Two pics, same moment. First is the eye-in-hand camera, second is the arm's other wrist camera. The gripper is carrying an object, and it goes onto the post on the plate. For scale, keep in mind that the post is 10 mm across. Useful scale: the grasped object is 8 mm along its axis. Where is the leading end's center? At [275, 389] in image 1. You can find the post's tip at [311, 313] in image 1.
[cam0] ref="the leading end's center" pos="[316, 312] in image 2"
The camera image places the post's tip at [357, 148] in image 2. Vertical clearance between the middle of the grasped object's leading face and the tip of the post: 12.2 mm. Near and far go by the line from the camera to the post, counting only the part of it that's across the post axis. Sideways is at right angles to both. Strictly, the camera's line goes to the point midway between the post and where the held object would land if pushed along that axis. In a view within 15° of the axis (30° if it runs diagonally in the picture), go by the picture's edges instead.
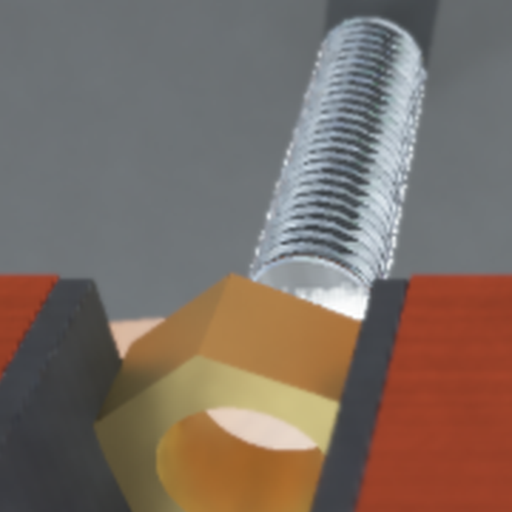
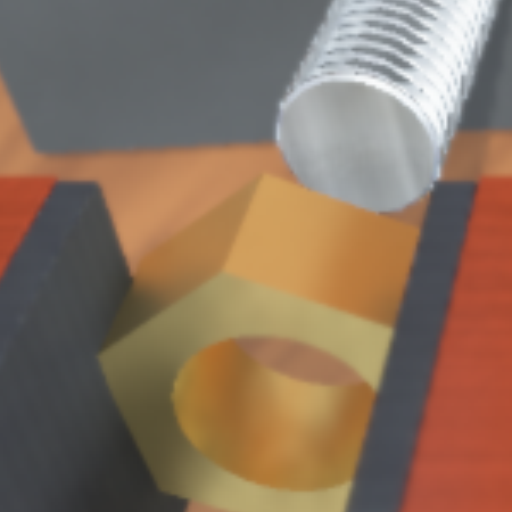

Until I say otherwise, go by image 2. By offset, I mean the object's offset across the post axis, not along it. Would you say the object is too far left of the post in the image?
No
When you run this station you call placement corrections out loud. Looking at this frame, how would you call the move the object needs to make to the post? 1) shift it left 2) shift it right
1
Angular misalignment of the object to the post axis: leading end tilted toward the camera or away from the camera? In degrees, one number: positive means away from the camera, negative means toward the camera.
0
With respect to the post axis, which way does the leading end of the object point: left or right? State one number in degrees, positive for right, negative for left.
-2
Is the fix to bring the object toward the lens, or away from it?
Toward the lens, 2.5 mm.
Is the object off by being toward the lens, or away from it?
Away from the lens, 2.5 mm.
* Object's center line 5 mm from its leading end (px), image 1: [258, 438]
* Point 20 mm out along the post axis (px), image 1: [263, 504]
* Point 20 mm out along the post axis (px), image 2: [267, 361]
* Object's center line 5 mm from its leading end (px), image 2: [296, 371]
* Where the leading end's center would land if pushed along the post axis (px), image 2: [365, 189]
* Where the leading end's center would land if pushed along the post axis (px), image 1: [304, 280]
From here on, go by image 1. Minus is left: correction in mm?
1.0 mm
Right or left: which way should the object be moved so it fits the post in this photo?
right
